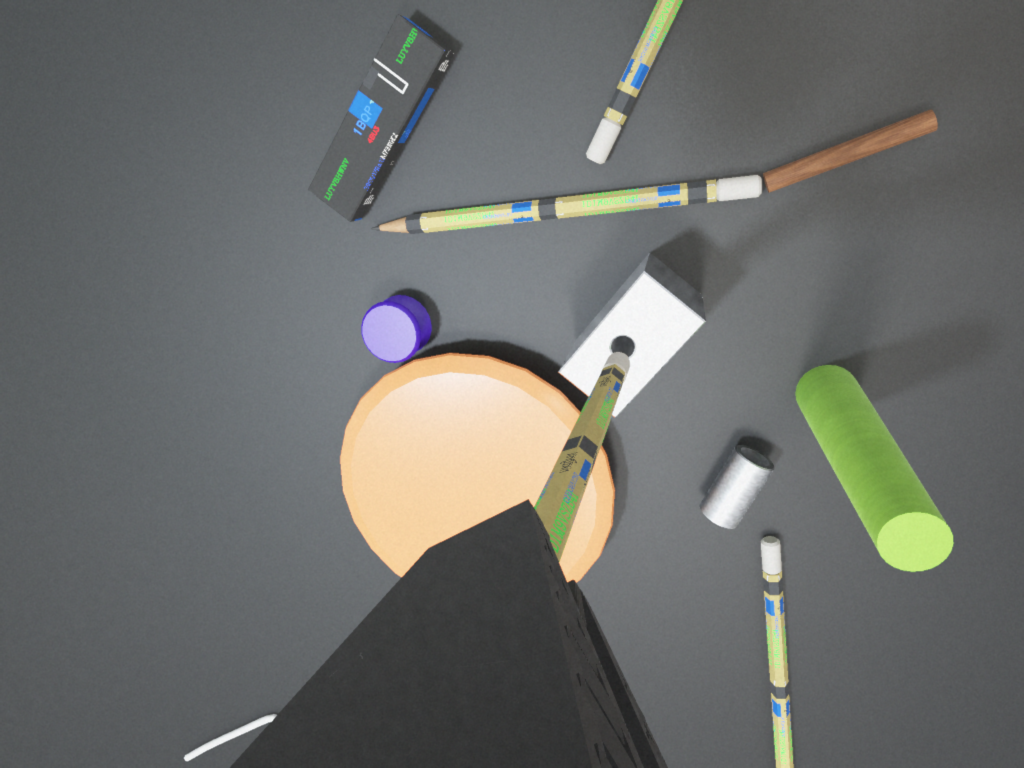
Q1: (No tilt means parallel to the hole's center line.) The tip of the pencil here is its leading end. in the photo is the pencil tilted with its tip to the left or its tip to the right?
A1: right

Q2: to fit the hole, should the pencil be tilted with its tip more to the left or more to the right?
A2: left

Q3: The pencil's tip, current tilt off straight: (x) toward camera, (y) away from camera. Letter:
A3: y

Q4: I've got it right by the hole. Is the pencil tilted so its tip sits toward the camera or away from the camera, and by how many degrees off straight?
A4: Tip away from the camera, 2°

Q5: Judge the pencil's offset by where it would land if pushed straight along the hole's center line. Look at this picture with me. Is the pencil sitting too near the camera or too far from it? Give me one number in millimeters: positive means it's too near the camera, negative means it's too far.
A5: +1 mm
